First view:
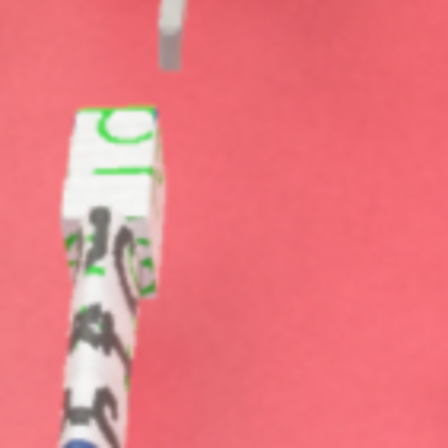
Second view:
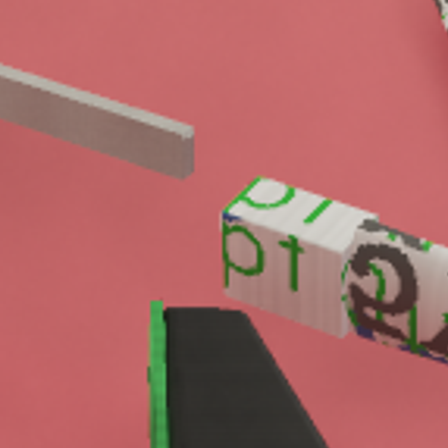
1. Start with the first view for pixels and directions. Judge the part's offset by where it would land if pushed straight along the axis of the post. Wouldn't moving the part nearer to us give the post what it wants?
Yes

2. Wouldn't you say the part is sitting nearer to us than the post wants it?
No

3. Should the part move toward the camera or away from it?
toward

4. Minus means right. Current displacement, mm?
4.1 mm

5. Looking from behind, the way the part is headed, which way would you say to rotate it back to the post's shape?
Clockwise.
